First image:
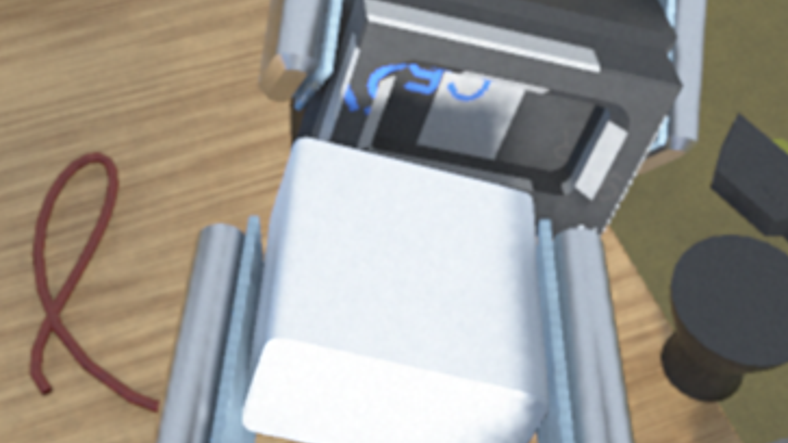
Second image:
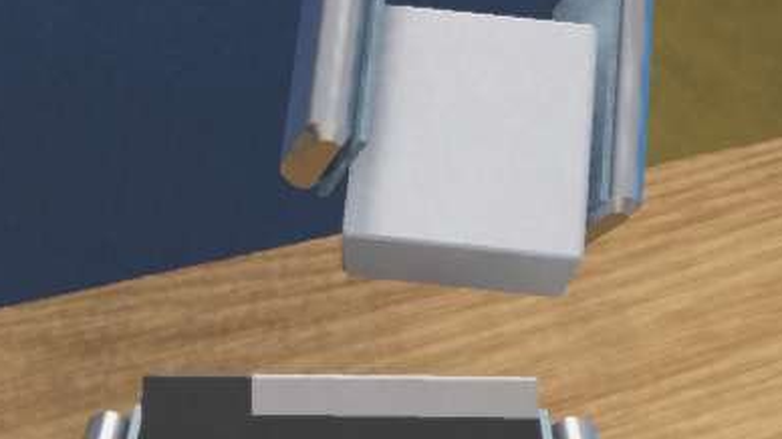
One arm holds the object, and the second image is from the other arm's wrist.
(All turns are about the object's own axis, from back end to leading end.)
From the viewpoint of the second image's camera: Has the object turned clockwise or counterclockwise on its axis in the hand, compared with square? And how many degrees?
17.3 deg counterclockwise

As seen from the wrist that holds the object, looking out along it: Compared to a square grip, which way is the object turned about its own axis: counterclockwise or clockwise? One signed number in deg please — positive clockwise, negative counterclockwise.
17.3

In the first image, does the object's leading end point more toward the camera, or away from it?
Away

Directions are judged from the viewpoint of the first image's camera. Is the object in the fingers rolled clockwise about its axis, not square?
Yes
